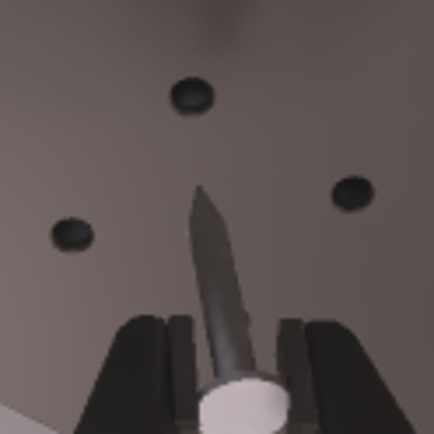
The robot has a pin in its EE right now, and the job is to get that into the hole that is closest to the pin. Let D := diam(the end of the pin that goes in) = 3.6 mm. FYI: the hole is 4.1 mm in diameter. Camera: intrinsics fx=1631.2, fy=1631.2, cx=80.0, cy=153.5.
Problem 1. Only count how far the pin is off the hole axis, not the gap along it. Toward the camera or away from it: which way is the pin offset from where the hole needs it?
Away

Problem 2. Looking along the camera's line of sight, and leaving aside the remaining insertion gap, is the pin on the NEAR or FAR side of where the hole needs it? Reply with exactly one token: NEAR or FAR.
FAR

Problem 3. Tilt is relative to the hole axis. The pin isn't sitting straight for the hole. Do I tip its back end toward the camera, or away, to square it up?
Toward

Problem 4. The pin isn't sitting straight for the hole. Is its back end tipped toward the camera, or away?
Away

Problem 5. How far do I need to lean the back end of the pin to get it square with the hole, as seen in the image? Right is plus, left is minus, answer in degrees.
-3.1°

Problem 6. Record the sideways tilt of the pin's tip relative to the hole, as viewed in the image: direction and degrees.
Left, 3.1°

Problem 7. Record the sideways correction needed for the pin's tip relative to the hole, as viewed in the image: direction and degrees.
Right, 3.1°
